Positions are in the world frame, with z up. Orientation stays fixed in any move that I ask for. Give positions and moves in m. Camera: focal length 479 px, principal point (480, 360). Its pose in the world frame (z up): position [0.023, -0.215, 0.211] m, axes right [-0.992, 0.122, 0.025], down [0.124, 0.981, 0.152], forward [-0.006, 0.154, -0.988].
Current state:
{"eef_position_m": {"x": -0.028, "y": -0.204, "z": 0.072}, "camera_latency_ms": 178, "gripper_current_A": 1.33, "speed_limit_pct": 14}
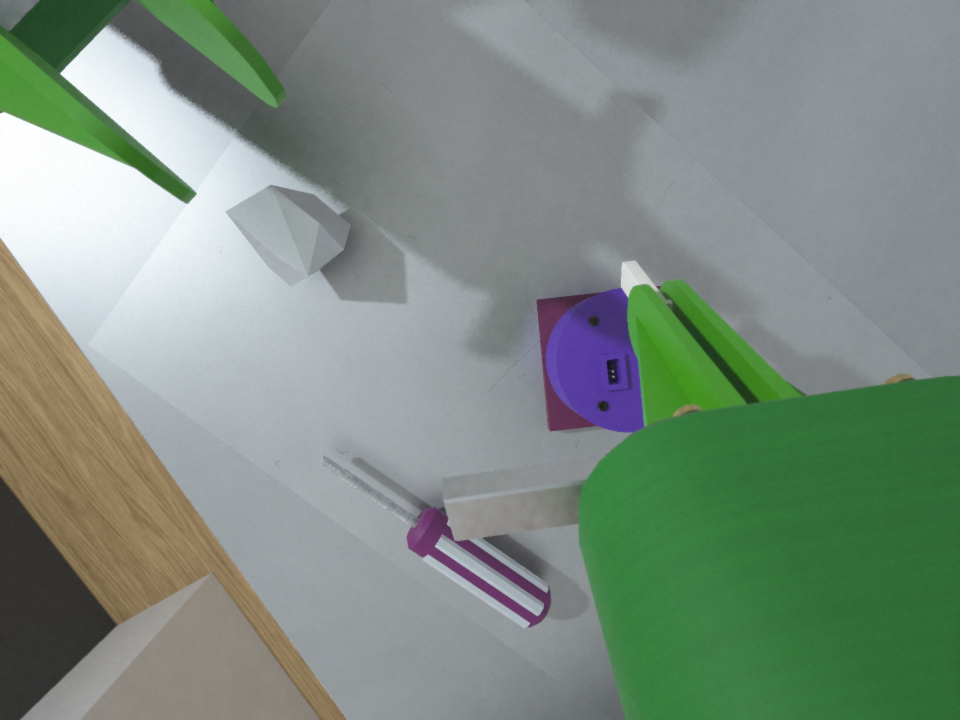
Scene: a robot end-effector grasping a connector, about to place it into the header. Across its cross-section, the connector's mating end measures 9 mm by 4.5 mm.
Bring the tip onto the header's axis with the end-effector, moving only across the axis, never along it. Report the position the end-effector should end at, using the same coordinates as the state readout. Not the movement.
{"x": -0.027, "y": -0.171, "z": 0.076}
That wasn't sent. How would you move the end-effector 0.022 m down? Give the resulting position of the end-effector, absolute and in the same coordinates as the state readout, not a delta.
{"x": -0.028, "y": -0.204, "z": 0.050}
